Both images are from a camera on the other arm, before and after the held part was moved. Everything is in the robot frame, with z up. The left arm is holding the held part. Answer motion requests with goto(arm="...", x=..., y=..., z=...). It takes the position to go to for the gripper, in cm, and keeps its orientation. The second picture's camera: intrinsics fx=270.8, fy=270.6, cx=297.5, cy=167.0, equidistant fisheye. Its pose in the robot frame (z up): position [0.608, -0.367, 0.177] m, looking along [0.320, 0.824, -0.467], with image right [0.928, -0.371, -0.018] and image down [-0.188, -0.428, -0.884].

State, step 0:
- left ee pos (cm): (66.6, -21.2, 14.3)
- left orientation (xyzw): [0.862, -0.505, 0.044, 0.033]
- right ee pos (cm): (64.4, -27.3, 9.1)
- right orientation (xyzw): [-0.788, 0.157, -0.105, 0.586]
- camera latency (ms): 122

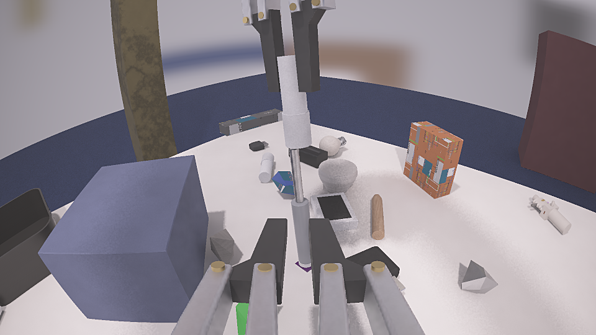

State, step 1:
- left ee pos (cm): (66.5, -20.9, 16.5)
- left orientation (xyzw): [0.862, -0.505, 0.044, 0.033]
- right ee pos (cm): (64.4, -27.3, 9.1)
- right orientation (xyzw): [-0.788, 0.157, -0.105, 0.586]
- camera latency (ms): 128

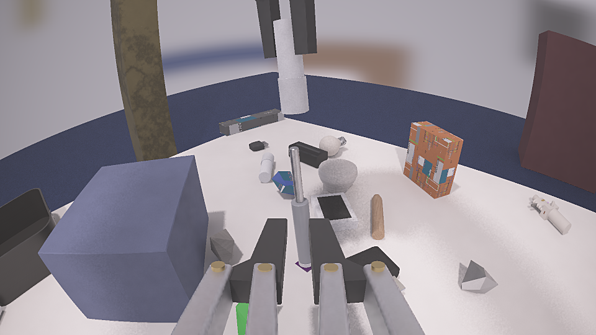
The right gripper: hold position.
goto(arm="right", x=64.4, y=-27.3, z=9.1)
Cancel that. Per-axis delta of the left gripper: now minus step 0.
(-0.1, 0.3, 2.2)
